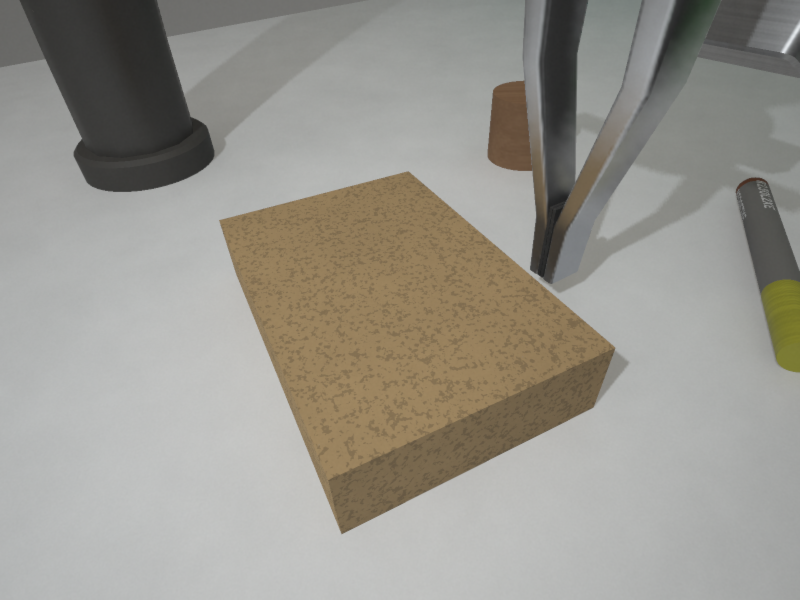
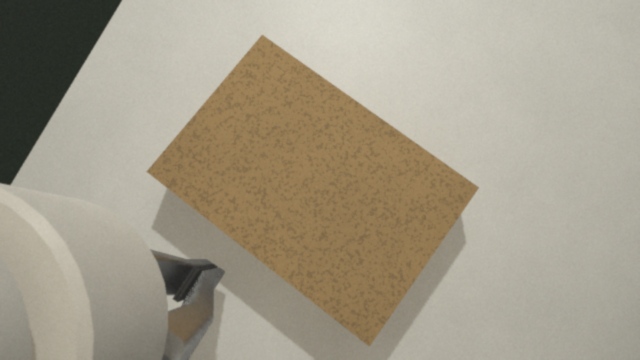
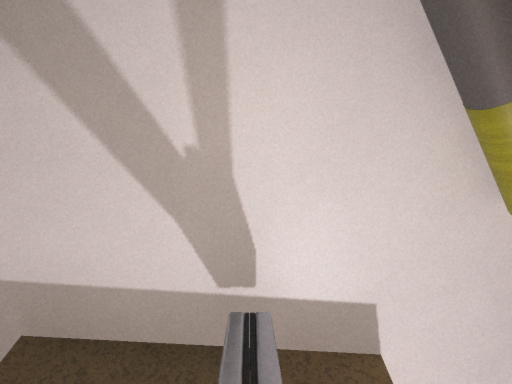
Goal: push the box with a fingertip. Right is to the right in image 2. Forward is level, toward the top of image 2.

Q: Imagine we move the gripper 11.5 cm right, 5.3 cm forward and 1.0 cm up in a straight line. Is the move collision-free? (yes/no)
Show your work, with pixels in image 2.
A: Path of the gripper's tip: [207, 278] to [412, 182]
Height above the table: 1.5 cm to 2.5 cm
After 2.1 cm, a finger hits the box at [255, 257].
Answer: no
